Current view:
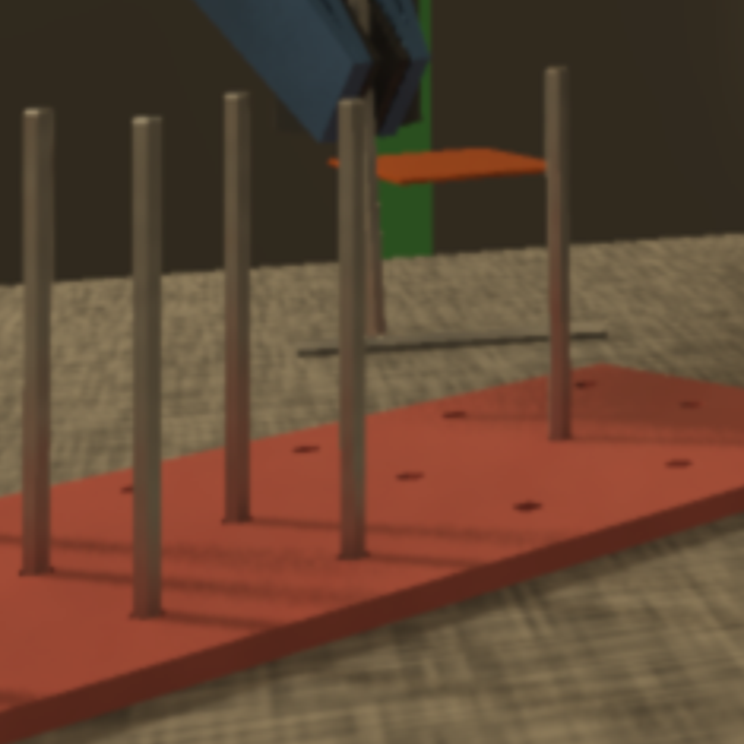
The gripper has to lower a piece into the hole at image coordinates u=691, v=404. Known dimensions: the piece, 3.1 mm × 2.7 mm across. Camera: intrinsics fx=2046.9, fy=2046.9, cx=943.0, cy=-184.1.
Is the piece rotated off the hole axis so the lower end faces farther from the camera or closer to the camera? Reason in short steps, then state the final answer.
If it were straight, the piece would be seen about 80° from end-on
It's seen about 84° from end-on
Its back end leans 84 - 80 = 4° farther from the camera, so its lower end points closer to the camera
=> Closer

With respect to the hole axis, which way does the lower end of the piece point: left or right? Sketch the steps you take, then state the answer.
Lower end at (376, 335)
30 mm back along its center line: (364, 122)
If it were straight, that would be at (375, 122)
The difference has a component of 11.6 px left
At about 7.25 px/mm, that's 11.6 / 7.25 = 1.6 mm
Its back end leans asin(1.6 / 30) = 3° that way, so its lower end points right
=> Right

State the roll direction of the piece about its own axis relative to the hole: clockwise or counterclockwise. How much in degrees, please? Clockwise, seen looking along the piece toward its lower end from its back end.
Can't tell exactly from this view: somewhere between 42 degrees clockwise and 23 degrees counterclockwise. A closer look or another angle would help.
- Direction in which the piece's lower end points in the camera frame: [0.09, 0.99, -0.12]
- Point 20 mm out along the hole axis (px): (689, 263)
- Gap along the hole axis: 11.2 mm
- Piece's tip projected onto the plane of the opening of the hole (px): (376, 416)
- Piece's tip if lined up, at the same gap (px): (690, 325)
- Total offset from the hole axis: 44.2 mm
